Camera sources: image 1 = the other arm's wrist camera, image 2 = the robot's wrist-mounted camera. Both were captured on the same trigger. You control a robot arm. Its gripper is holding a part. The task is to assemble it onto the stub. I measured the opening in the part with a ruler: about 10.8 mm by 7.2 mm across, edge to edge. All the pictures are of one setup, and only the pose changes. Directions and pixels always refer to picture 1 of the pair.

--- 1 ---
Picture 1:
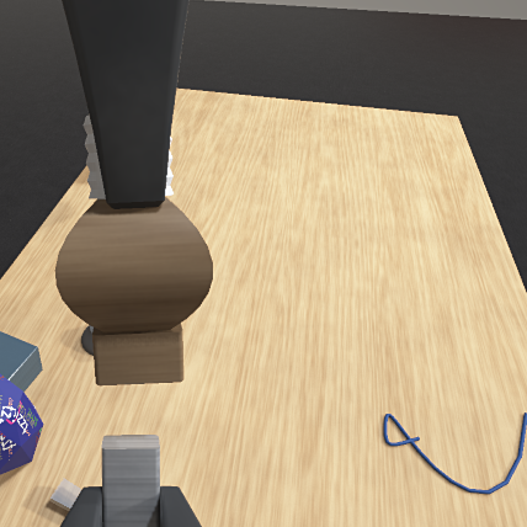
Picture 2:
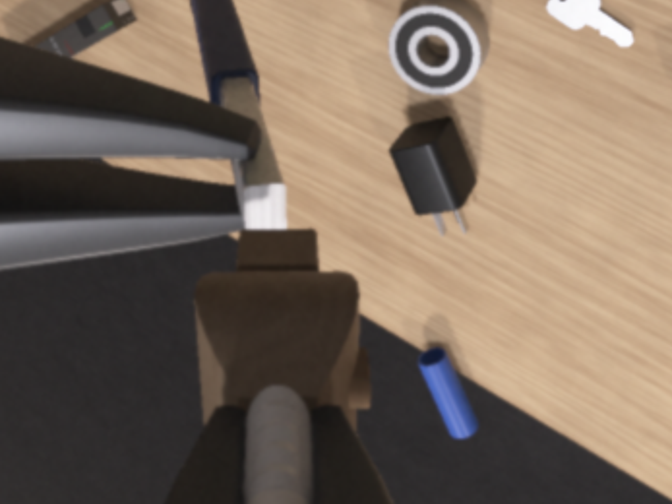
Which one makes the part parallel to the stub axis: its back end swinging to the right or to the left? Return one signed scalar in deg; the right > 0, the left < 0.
+2
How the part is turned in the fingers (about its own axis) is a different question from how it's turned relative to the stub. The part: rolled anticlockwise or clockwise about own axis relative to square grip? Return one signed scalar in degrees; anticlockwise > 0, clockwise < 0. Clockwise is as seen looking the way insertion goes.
0
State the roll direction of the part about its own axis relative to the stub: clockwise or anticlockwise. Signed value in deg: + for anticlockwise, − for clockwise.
0
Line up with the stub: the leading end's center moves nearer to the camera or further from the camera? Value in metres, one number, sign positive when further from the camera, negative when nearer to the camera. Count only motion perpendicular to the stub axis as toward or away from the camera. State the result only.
0.0000
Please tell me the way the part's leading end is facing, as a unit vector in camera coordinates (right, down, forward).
[0.05, 0.97, 0.25]

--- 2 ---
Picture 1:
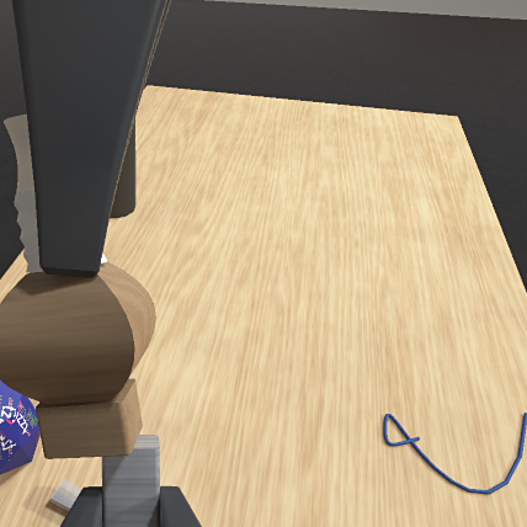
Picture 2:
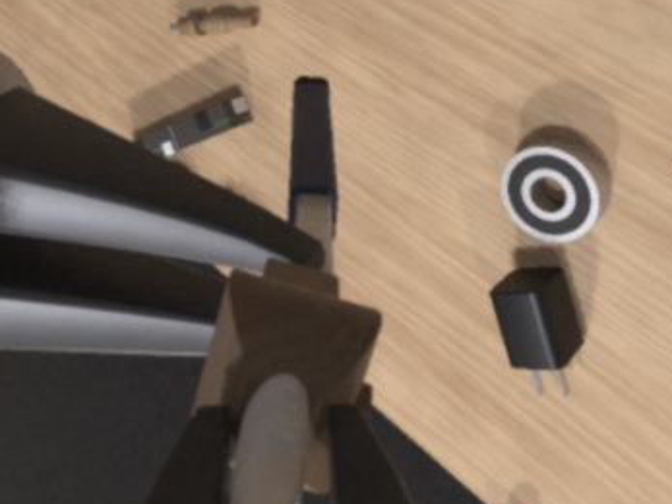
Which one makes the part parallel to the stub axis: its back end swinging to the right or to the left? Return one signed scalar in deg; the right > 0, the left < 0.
+8
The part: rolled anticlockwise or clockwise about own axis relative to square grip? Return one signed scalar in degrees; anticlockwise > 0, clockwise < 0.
-16
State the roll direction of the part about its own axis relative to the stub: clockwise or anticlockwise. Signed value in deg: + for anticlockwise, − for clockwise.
-11
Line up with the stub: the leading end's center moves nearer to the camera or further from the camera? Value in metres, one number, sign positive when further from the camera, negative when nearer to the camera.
+0.0037
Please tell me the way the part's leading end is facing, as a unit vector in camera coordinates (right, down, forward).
[0.15, 0.98, 0.14]

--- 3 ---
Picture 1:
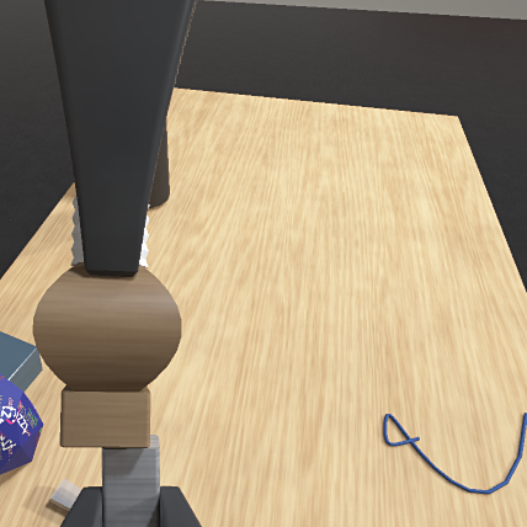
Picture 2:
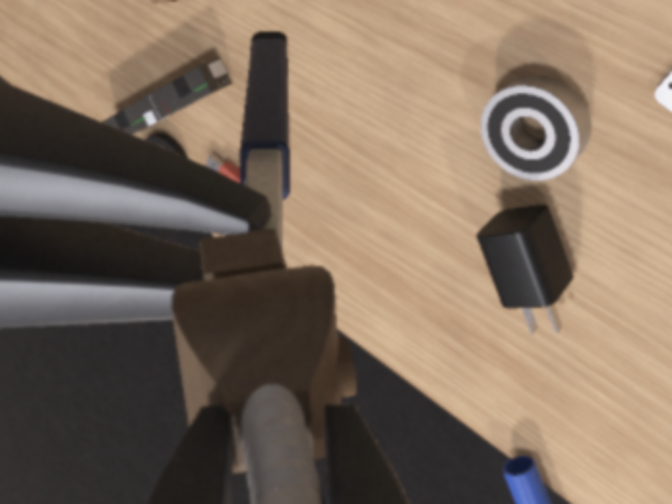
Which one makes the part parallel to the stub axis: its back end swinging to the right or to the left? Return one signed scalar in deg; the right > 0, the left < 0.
-2
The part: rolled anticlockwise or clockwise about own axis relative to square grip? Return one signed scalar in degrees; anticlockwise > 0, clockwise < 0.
+3
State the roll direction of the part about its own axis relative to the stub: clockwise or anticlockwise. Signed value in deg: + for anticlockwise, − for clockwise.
+3
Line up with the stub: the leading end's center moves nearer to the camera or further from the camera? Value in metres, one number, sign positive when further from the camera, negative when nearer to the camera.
+0.0024
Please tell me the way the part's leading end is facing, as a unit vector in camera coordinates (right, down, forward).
[-0.02, 1.00, -0.07]

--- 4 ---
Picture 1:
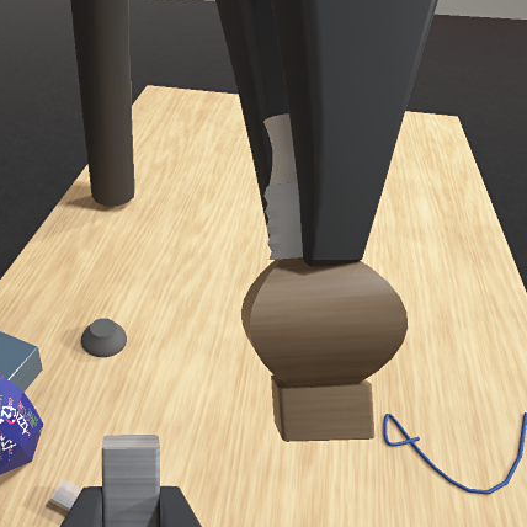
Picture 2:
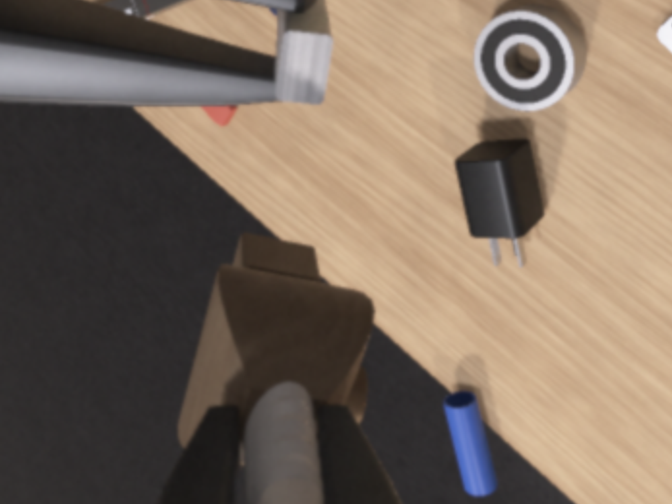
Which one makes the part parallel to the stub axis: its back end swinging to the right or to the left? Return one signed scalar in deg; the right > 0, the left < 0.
+5
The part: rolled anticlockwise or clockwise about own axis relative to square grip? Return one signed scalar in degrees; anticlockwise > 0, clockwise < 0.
-15
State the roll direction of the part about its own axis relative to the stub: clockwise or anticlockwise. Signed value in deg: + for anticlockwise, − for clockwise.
-8
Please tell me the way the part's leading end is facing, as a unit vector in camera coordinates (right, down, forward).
[0.08, 1.00, 0.04]
